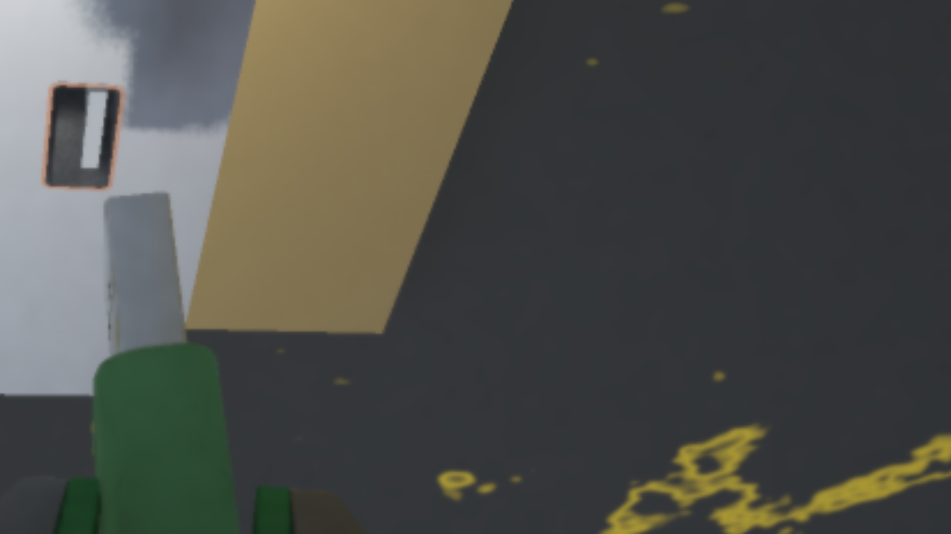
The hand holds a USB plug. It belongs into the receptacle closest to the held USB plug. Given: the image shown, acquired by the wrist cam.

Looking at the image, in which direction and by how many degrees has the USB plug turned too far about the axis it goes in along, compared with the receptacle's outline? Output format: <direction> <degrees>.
counterclockwise 4.1
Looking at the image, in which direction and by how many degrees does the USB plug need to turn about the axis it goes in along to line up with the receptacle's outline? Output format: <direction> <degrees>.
clockwise 4.1
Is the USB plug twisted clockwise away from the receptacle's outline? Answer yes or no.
No
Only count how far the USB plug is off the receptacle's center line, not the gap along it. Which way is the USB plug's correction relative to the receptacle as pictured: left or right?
Left
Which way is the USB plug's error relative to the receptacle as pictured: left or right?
Right
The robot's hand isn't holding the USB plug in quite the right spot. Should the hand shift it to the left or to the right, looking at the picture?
It should shift it to the left.
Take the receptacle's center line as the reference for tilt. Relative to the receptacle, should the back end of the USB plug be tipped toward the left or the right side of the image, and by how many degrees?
Toward the left side, 7.1 degrees
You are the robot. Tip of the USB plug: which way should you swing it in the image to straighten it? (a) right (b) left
a
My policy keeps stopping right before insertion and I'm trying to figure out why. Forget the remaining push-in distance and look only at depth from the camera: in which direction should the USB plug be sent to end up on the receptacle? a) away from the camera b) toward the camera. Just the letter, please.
a
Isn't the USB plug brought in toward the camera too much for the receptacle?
Yes
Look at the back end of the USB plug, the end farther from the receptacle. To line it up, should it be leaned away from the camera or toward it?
Toward it
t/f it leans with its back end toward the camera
false
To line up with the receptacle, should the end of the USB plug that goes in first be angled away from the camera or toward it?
away
